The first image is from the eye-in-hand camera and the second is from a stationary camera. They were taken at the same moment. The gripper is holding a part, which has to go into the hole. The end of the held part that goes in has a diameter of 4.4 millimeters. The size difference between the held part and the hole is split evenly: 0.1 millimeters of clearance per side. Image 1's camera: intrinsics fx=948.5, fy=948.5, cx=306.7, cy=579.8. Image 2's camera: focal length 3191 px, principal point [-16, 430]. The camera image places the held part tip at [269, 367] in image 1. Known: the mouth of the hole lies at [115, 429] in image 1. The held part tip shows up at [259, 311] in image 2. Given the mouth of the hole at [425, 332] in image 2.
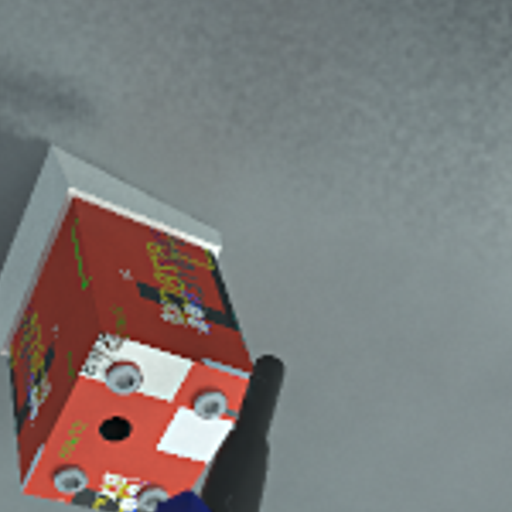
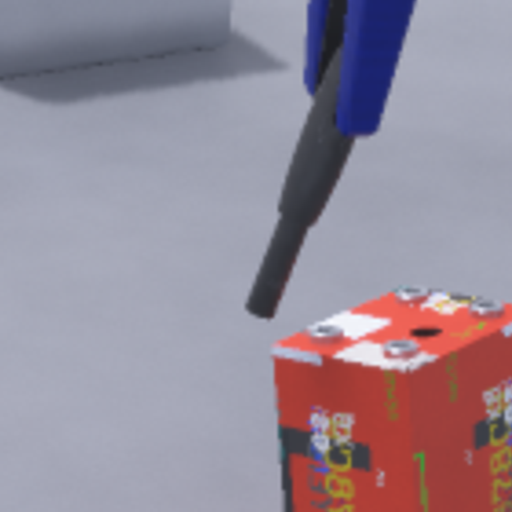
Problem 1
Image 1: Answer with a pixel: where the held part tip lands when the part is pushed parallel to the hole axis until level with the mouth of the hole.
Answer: [256, 332]
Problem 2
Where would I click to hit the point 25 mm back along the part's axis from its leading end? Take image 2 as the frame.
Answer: [321, 152]
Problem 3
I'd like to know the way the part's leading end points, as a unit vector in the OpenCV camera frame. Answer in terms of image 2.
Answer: [-0.31, 0.86, 0.40]
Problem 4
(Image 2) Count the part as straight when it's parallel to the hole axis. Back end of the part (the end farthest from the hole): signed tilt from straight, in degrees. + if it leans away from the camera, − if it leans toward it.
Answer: -3.4°
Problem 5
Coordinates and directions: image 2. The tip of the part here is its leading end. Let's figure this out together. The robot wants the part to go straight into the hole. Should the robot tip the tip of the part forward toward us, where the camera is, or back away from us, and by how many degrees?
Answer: Forward toward us, 3.4 degrees.
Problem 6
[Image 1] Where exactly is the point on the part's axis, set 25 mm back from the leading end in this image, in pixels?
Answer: [229, 502]
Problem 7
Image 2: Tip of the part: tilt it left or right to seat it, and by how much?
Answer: Right by 23.9°
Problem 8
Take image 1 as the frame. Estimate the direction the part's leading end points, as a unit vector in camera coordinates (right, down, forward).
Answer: [0.17, -0.77, 0.61]
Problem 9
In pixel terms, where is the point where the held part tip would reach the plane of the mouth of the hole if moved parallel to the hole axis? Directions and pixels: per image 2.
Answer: [262, 365]
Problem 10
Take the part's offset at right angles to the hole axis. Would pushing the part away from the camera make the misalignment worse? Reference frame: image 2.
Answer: No
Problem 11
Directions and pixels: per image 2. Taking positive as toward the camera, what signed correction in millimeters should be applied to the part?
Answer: -9.8 mm
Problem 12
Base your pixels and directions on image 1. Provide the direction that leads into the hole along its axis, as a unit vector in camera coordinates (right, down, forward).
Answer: [-0.25, -0.76, 0.60]
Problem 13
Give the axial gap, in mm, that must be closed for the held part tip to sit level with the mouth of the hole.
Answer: 7.9 mm
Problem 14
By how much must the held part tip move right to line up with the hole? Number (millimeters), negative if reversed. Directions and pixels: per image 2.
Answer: 23.3
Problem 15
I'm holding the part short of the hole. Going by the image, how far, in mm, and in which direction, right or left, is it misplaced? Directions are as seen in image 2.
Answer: 23.3 mm, left
